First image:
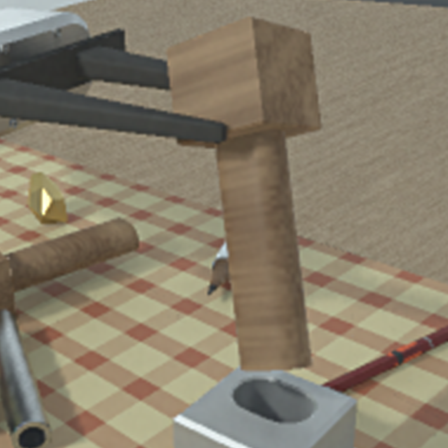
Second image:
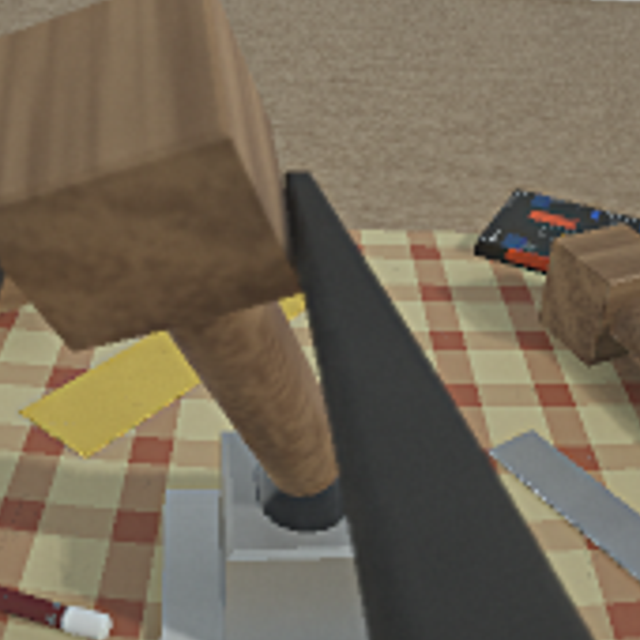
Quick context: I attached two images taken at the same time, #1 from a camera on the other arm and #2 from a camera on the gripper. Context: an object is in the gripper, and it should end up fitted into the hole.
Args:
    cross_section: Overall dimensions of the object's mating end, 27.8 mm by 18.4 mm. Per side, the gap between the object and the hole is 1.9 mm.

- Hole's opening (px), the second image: [303, 485]
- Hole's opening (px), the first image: [272, 398]
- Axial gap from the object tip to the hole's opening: 13.9 mm
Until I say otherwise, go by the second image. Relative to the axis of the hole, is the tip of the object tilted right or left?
Right
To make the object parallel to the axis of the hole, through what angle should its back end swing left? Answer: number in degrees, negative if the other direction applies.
-16
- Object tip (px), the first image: [275, 367]
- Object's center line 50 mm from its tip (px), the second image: [242, 344]
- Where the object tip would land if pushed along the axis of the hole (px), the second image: [298, 485]
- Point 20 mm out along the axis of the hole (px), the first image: [274, 355]
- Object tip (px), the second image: [302, 444]
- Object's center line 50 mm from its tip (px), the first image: [260, 235]
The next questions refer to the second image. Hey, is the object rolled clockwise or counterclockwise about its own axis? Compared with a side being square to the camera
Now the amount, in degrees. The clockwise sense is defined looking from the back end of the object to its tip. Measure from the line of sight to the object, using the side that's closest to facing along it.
Clockwise, 19°
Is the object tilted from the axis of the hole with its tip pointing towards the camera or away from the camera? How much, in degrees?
Away, 26°
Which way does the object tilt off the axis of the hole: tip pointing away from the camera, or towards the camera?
Away
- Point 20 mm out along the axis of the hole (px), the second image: [309, 426]
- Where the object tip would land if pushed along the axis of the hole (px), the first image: [275, 397]
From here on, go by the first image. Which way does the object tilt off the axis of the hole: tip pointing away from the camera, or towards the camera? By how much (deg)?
Towards, 29°
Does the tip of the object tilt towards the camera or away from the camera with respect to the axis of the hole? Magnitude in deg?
Towards, 29°
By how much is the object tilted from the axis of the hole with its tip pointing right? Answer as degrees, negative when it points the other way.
8
